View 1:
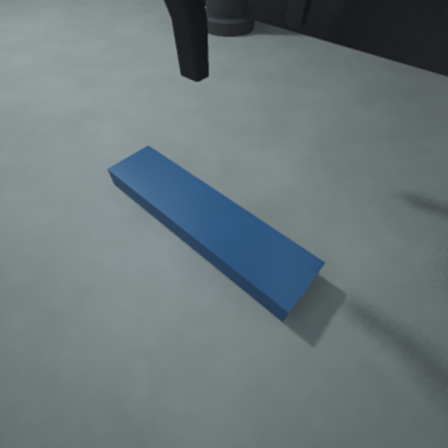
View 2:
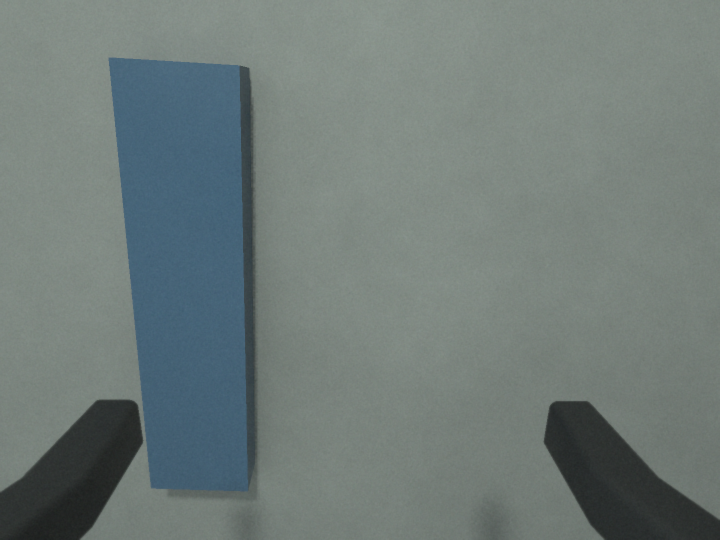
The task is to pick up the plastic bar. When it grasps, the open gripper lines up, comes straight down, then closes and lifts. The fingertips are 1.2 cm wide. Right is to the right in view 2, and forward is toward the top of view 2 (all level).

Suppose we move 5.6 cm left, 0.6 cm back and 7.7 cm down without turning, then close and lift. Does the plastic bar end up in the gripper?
No.

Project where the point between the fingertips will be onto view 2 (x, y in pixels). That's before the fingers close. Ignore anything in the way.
(188, 306)
